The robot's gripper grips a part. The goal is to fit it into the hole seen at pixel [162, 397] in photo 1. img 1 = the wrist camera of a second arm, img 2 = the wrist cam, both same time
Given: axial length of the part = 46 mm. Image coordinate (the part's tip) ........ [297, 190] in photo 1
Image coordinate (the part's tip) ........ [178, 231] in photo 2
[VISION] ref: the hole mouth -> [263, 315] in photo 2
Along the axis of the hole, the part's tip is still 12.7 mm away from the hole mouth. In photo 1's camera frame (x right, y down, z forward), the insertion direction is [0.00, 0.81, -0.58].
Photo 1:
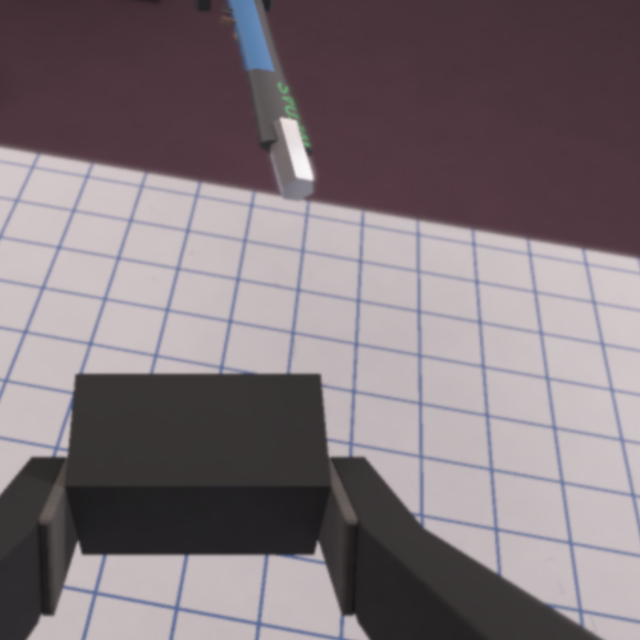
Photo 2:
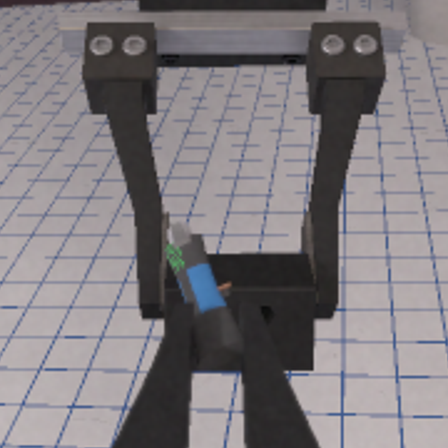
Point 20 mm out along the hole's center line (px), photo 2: [269, 373]
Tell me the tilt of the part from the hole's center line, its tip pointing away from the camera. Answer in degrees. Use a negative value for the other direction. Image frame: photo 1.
5.4
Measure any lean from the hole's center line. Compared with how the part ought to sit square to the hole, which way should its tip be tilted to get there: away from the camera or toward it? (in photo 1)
Toward it
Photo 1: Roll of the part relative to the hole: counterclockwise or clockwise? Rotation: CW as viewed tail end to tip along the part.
Counterclockwise
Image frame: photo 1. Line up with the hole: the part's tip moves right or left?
Left
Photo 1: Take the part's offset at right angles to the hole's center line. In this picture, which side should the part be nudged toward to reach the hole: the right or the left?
It should be nudged toward the left.
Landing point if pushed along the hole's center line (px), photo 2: [181, 203]
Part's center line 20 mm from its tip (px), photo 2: [194, 274]
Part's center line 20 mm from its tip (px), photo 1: [264, 70]
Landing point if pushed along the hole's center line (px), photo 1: [305, 272]
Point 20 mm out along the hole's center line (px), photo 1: [165, 279]
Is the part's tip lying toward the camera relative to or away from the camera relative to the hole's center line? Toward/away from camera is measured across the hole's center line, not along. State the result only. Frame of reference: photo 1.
Toward
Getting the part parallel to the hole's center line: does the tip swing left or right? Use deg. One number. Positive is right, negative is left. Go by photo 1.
-8.9
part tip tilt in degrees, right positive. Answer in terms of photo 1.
8.9
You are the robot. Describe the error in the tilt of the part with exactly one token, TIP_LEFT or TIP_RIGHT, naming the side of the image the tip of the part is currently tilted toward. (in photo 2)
TIP_LEFT
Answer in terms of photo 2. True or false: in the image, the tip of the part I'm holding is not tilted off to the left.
False
